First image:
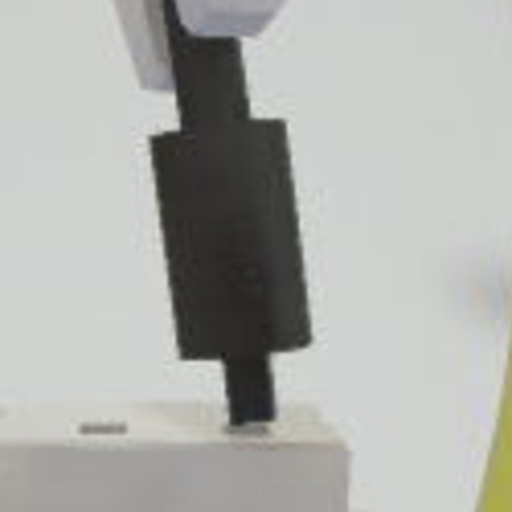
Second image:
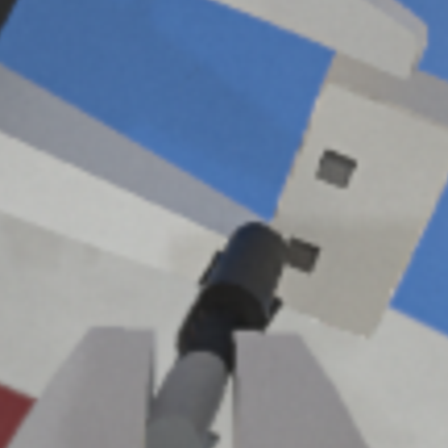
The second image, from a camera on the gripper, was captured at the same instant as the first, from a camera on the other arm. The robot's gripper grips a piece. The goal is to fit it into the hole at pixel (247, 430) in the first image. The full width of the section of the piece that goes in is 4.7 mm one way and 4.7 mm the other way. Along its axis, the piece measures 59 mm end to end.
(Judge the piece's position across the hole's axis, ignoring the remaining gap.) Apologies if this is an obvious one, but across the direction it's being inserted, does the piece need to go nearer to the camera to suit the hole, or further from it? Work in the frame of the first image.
further

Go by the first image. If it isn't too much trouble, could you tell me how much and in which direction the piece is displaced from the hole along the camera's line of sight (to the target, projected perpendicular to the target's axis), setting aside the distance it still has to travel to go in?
7 mm toward the camera

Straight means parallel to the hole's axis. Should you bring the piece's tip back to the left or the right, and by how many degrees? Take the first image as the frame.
The left, 8°

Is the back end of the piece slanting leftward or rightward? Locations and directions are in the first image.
It slants leftward.

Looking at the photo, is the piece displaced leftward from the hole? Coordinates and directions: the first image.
No

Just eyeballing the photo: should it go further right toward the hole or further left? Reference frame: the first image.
It should go further left.
